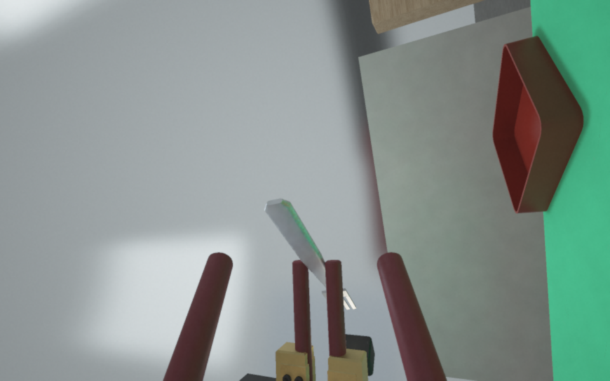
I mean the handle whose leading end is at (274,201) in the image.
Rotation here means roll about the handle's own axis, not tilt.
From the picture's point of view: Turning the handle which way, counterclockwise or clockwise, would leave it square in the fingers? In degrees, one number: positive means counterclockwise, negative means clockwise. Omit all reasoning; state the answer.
-9
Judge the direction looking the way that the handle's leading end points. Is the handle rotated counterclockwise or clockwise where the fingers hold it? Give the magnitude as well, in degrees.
Clockwise, 9 degrees
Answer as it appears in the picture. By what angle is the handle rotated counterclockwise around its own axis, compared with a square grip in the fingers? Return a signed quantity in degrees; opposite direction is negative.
9
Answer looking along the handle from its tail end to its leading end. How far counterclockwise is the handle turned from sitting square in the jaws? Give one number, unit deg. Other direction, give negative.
-9
